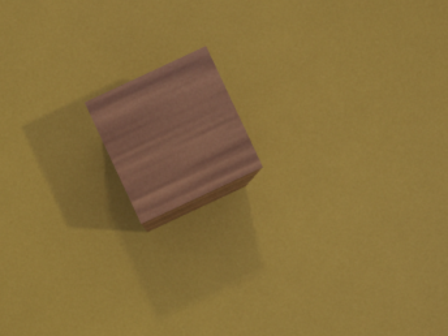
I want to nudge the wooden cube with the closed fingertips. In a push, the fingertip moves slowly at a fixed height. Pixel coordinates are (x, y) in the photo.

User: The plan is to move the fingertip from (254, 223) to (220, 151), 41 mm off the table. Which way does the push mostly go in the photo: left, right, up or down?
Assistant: up

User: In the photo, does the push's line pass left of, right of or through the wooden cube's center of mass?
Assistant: Right of it

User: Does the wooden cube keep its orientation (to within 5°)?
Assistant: No.
